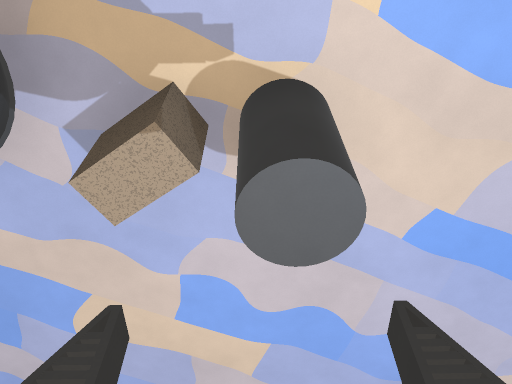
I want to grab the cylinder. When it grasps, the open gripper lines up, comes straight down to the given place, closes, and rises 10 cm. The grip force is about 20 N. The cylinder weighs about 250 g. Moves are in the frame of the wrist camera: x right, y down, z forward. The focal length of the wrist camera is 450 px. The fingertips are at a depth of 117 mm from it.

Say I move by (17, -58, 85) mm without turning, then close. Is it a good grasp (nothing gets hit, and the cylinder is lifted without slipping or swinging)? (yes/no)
no
